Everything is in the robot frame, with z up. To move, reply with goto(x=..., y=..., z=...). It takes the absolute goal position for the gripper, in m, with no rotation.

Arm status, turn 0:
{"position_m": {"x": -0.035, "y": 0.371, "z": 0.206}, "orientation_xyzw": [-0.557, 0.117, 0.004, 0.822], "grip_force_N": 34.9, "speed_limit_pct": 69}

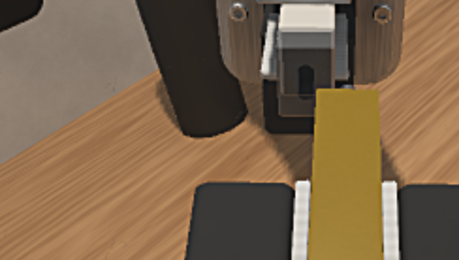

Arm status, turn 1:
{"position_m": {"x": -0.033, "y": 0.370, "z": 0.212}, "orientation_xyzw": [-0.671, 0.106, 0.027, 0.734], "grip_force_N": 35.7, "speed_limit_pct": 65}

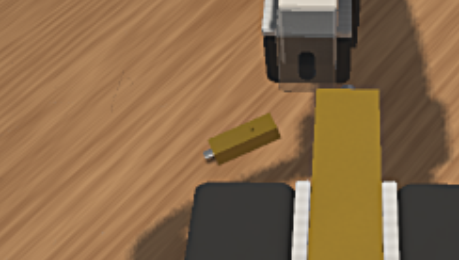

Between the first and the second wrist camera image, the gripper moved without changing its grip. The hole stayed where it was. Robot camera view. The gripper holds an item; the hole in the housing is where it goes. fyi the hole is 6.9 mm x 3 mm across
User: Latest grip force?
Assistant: 35.7 N

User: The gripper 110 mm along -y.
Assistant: goto(x=-0.033, y=0.260, z=0.212)
